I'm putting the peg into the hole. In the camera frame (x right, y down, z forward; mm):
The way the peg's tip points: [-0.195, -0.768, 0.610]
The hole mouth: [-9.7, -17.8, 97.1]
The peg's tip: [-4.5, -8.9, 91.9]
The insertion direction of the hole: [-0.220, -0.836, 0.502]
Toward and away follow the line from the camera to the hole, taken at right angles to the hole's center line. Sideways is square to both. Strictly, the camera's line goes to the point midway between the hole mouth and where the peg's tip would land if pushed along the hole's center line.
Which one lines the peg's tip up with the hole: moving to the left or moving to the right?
Left

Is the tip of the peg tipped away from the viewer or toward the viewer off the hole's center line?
Away

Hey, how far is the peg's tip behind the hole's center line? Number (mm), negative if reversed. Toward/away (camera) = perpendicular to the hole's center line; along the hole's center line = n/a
0

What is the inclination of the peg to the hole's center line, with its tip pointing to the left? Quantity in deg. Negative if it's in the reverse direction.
-1
